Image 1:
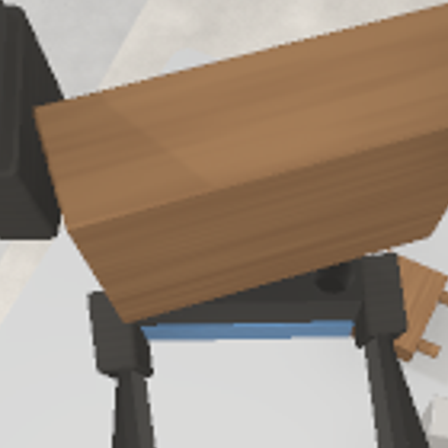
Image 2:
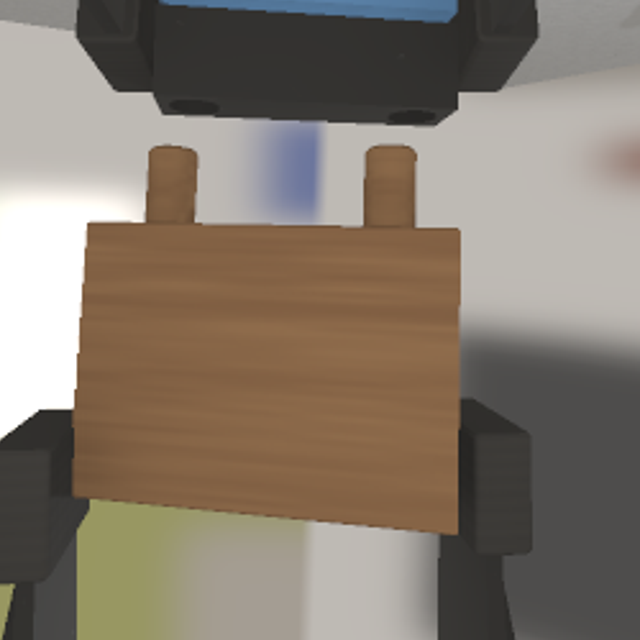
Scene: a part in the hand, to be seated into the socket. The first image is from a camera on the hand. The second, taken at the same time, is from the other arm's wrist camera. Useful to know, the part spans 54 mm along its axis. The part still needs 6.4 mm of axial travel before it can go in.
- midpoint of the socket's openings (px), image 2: (305, 112)
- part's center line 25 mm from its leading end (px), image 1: (268, 209)

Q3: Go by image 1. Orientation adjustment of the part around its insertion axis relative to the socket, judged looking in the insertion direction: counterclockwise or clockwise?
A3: clockwise

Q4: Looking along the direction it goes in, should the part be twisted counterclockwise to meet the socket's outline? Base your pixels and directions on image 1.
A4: No.
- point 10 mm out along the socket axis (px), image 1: (243, 255)
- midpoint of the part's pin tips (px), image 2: (279, 149)

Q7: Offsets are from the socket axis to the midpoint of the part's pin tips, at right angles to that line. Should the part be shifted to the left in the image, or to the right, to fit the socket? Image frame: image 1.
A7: It should be shifted to the left.

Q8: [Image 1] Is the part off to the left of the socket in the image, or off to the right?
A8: It's off to the right.

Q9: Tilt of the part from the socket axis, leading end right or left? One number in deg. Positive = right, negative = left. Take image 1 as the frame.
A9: -1
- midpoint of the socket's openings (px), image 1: (244, 275)
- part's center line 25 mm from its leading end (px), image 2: (272, 306)
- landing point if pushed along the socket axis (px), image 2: (279, 110)

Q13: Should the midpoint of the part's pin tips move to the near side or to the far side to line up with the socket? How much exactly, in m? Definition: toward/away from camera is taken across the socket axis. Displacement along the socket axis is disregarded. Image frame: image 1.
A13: 0.0004 m to the far side
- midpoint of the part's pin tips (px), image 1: (265, 264)

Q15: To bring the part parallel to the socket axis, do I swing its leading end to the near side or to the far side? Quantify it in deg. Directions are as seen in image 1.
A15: 2 degrees to the near side

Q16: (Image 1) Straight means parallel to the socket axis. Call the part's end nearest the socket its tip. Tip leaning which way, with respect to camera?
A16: Away from the camera.

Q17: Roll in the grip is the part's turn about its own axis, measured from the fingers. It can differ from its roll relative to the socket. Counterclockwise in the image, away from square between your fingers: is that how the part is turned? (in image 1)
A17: Yes

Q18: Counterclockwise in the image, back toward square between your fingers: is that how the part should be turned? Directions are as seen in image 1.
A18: No
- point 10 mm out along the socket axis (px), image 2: (304, 173)
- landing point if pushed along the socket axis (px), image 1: (265, 276)
